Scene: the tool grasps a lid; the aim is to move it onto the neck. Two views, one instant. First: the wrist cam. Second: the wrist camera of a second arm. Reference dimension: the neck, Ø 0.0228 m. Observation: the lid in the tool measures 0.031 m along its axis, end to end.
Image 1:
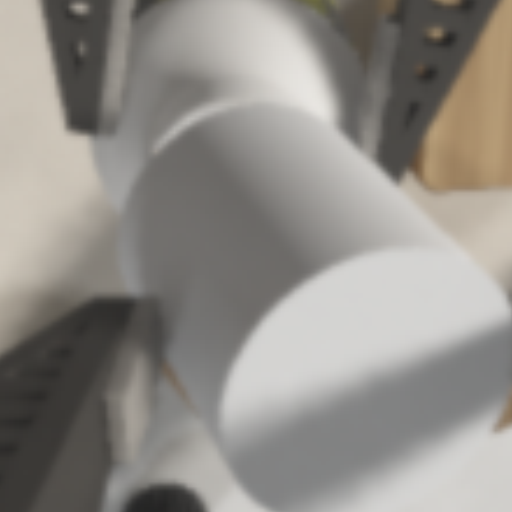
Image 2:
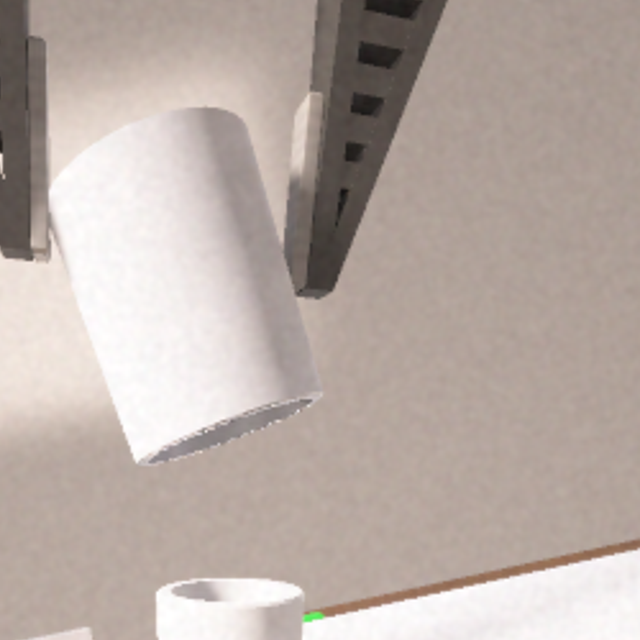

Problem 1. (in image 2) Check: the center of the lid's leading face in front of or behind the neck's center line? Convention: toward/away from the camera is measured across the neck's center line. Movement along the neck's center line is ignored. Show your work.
Image 2: leading end at (229, 432), neck at (230, 590)
Image 1: leading end at (248, 229), neck at (238, 195)
Let g be the gap along the axis, d the offset away from image 2's camera, and s the offset to the right in image 2
s ≈ -0.1 mm
In image 2 it looks 21.4 mm out along the axis: 0.98 g + 0.18 d = 21.4
In image 1 it looks 3.5 mm out along the axis: 0.32 g + 0.93 d - 0.18 s = 3.5
Solving: g = 22.6 mm, d = -4.0 mm
So: In front
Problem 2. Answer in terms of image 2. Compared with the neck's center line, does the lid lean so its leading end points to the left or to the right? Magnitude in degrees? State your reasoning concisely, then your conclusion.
Leading end at (229, 432)
30 mm back along its center line: (151, 192)
If it were straight, that would be at (229, 169)
The difference has a component of 79.1 px to the left
At about 8.0 px/mm, that's 79.1 / 8.0 = 9.9 mm
Its tail end leans asin(9.9 / 30) = 19° that way, so its leading end points to the right
So: Right, 19°
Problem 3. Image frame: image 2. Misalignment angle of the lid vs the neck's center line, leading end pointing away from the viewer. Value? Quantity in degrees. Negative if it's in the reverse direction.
-4
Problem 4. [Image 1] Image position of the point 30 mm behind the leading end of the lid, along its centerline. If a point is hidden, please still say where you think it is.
(368, 385)
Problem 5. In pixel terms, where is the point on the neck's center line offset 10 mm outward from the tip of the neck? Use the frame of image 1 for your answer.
(239, 223)
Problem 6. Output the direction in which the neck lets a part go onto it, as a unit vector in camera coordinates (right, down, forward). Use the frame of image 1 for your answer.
[-0.11, -0.44, 0.89]
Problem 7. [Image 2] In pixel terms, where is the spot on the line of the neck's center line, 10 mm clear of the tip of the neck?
(230, 523)
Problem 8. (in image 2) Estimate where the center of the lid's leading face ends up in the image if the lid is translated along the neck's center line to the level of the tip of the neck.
(229, 594)
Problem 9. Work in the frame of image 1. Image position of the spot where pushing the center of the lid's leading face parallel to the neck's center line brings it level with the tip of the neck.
(244, 163)
